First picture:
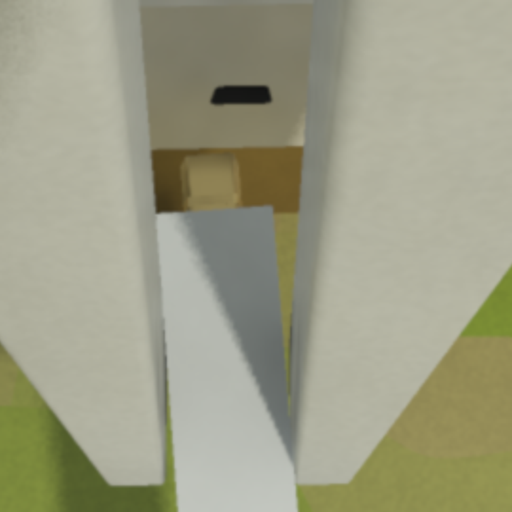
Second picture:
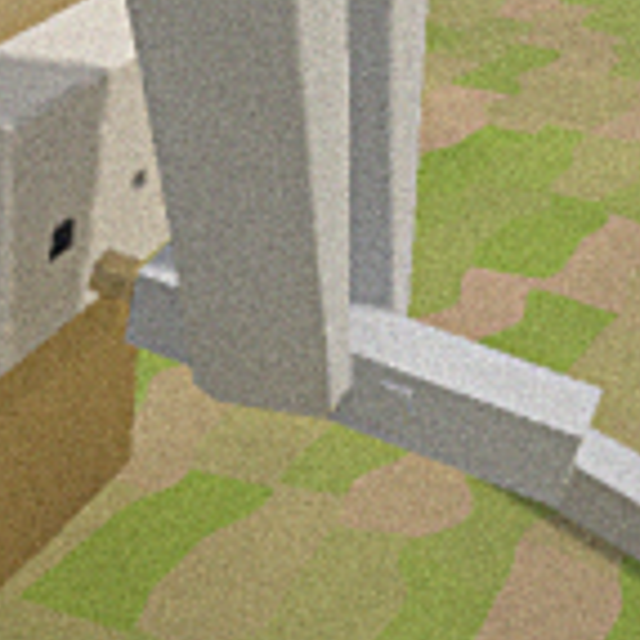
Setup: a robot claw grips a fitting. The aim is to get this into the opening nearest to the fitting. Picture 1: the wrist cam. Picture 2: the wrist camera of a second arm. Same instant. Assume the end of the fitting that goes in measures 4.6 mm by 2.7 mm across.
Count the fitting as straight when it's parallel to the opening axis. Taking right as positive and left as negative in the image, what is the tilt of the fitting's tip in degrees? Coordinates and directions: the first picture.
-2°
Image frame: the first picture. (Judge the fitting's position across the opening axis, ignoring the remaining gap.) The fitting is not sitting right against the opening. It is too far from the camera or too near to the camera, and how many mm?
Too far from the camera, by 0.6 mm.
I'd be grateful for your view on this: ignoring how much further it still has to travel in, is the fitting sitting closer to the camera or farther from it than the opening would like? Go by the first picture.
farther
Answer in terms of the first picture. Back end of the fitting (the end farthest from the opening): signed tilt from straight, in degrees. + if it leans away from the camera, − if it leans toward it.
9°
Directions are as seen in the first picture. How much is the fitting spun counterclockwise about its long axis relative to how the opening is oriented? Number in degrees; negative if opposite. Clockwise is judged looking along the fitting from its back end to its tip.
1
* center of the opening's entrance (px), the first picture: [241, 95]
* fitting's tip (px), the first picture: [209, 159]
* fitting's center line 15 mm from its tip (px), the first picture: [223, 347]
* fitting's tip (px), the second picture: [99, 268]
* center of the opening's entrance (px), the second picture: [62, 238]
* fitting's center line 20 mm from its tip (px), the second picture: [308, 345]
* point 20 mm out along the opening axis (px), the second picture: [267, 285]
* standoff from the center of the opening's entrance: 5.1 mm
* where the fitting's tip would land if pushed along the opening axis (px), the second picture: [48, 256]
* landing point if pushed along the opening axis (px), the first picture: [207, 100]
